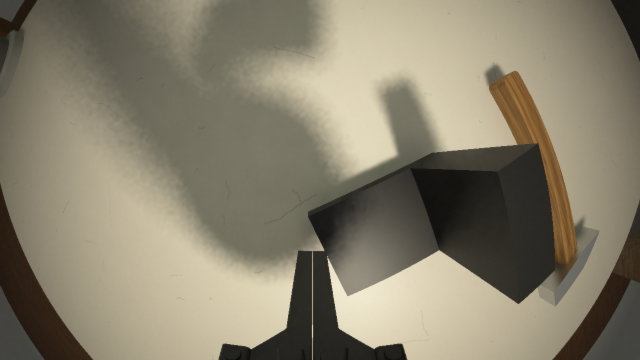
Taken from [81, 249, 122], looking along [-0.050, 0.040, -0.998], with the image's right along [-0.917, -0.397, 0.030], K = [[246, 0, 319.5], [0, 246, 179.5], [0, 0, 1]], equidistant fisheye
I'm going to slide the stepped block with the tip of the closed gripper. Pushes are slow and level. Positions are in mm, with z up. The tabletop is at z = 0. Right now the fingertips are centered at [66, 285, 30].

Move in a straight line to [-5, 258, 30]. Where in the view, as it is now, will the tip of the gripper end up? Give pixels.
[473, 259]

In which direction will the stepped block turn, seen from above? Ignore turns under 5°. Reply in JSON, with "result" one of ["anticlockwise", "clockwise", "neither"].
{"result": "anticlockwise"}

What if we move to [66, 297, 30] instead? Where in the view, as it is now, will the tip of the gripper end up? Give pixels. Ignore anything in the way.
[301, 287]

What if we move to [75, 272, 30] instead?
[302, 227]

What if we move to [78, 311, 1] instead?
[272, 274]

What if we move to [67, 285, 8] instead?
[310, 246]
